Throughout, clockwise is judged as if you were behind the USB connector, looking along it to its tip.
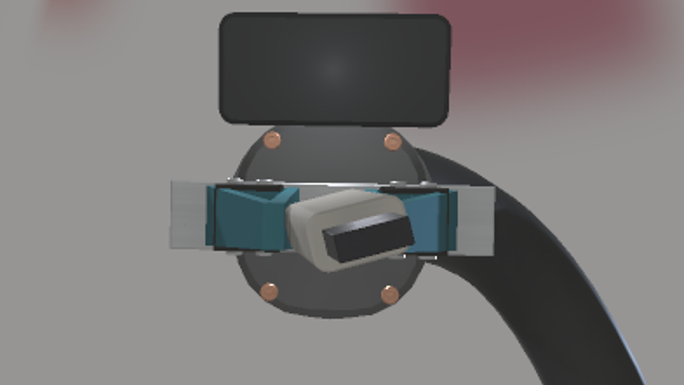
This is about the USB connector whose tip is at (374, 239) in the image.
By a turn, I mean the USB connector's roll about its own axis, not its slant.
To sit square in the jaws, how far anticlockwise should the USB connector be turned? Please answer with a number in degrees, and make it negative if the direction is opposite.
15
